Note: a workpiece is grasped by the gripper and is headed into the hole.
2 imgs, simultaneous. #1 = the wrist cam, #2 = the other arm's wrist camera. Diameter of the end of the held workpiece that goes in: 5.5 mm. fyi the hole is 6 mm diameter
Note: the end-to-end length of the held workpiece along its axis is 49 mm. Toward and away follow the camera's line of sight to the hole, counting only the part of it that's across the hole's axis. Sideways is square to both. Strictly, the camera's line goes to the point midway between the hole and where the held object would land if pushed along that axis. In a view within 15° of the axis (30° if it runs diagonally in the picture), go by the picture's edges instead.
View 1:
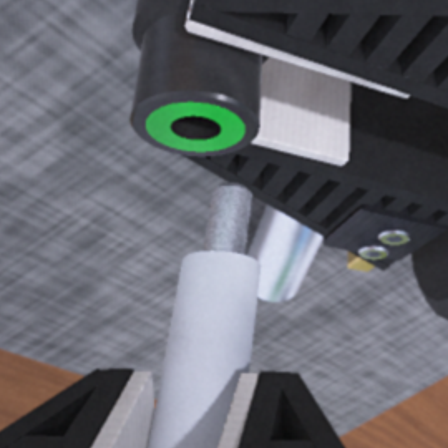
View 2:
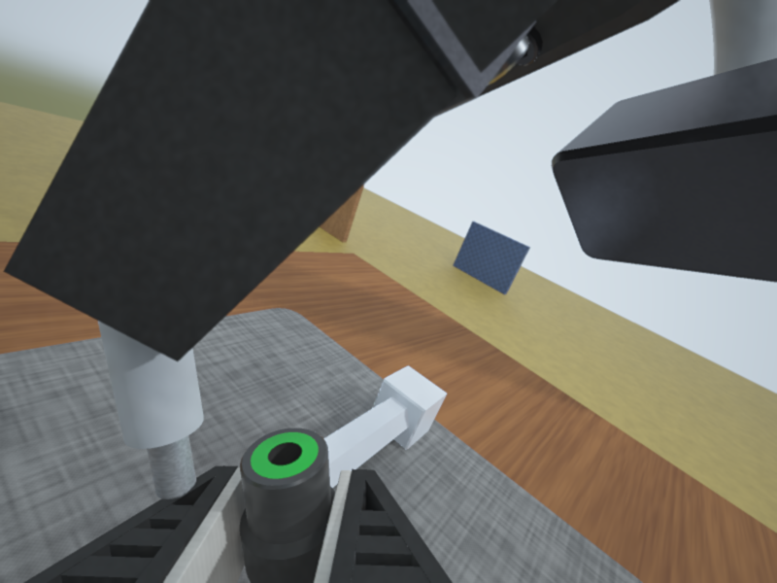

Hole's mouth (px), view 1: [196, 128]
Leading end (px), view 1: [233, 188]
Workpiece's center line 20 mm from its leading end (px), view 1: [211, 334]
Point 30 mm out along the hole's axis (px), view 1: [169, 402]
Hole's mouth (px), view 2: [285, 453]
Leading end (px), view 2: [177, 490]
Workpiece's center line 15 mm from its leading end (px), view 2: [161, 403]
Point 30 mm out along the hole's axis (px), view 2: [269, 293]
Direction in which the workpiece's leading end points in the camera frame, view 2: [0.03, 0.97, 0.23]
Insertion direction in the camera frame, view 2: [0.00, 0.95, 0.30]
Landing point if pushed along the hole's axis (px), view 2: [177, 491]
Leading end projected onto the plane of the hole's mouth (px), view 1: [233, 186]
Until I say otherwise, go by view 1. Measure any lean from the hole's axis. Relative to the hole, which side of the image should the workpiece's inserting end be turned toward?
Left
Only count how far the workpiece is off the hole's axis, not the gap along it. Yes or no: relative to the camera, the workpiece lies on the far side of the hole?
Yes
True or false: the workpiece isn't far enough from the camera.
False
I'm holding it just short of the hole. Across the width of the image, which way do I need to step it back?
To the left.
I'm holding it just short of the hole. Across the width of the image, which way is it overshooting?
To the right.
